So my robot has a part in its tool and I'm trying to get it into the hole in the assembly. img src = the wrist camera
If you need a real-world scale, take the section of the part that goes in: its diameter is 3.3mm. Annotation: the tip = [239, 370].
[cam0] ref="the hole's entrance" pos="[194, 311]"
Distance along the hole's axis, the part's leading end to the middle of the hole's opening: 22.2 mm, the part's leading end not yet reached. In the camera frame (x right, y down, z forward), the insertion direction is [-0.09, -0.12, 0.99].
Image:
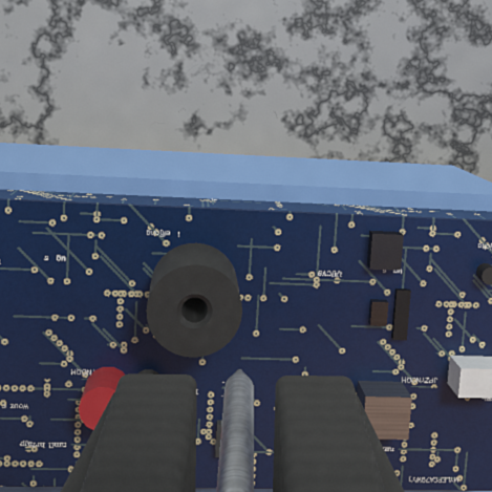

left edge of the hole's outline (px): [181, 312]
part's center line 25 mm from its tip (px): [235, 481]
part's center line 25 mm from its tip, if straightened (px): [256, 479]
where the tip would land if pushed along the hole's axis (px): [230, 312]

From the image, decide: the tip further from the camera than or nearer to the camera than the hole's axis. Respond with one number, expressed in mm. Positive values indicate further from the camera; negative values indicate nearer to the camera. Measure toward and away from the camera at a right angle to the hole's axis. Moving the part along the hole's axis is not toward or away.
1

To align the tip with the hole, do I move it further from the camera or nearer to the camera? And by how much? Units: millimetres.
nearer, 1 mm

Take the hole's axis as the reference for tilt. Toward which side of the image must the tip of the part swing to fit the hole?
Left

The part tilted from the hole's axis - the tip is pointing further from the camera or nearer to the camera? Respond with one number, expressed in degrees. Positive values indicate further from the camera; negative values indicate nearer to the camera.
0
